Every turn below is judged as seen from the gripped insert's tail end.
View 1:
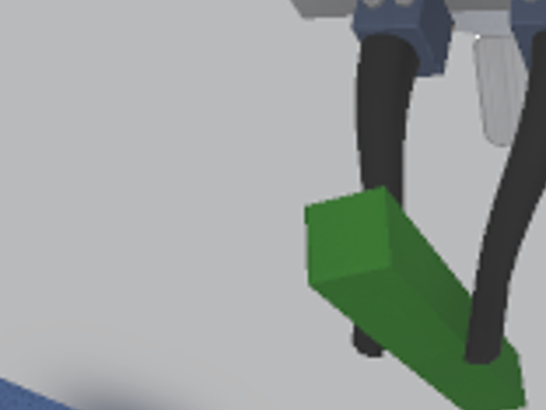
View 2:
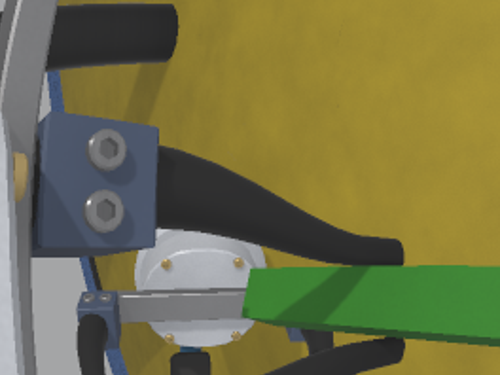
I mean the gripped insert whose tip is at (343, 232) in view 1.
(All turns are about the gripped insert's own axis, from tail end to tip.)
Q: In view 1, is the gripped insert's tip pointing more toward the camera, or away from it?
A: Toward
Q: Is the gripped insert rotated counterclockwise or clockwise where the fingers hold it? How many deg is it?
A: Clockwise, 15°
